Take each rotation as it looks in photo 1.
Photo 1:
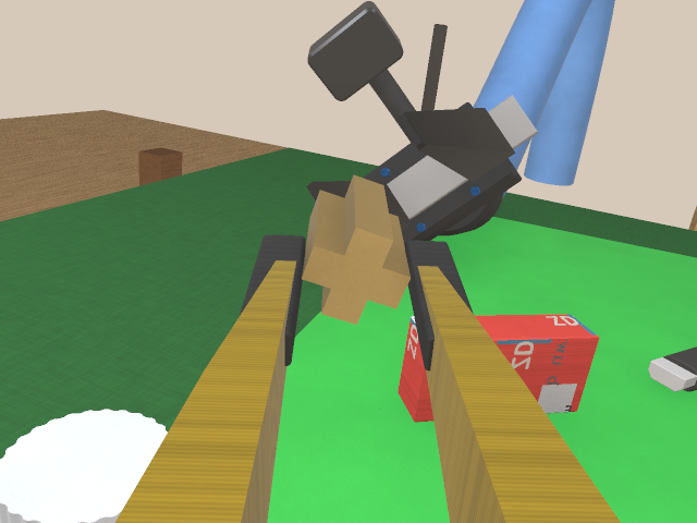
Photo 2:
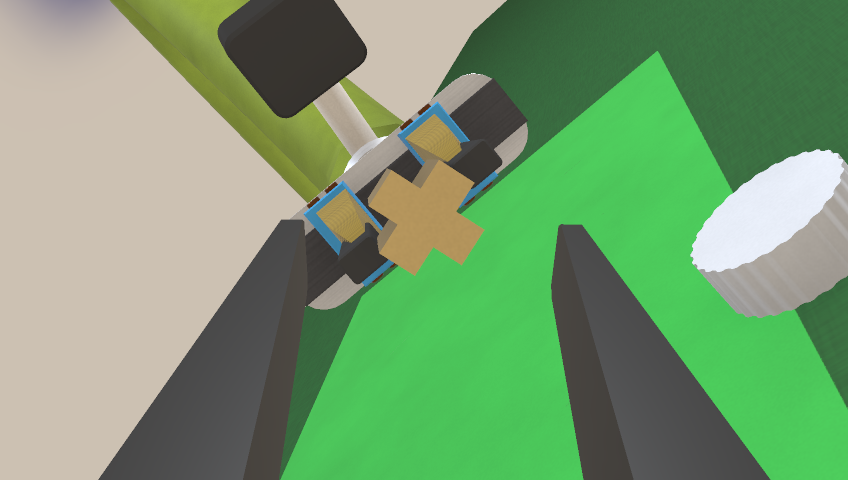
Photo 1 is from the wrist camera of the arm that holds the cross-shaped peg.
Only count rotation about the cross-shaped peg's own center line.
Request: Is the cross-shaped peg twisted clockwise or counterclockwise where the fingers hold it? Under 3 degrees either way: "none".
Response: clockwise
